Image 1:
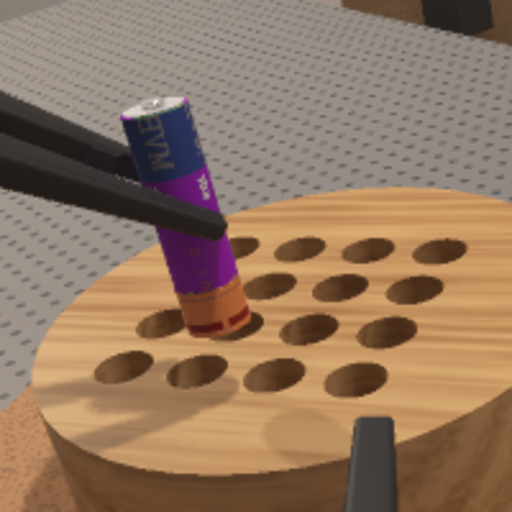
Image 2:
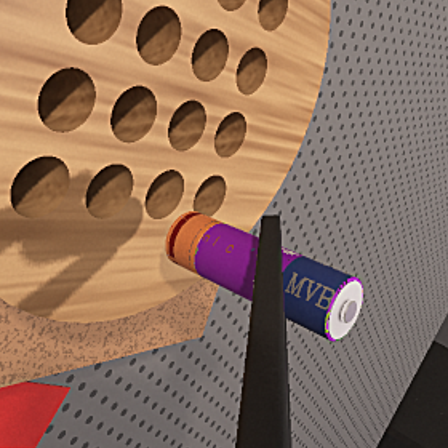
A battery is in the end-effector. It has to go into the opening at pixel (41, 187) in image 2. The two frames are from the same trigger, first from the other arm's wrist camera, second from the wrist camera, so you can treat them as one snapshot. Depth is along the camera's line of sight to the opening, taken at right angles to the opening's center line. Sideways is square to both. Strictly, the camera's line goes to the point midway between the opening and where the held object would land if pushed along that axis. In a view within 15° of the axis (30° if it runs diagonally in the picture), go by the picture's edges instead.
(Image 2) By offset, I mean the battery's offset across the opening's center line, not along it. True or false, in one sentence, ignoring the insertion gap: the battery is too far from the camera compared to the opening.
True, it is too far from the camera.

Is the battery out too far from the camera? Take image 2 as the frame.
Yes

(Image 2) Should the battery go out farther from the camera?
No

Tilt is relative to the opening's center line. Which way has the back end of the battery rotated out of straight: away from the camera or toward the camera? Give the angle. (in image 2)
Toward the camera, 6.1°

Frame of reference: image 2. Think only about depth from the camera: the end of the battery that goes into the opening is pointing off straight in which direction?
Away from the camera

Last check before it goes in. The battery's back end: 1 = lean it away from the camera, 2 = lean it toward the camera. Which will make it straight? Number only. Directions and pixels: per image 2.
1

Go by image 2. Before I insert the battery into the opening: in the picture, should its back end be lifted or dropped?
Dropped

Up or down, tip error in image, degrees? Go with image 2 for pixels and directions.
Down 2.8°

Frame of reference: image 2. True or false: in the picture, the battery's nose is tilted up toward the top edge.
False
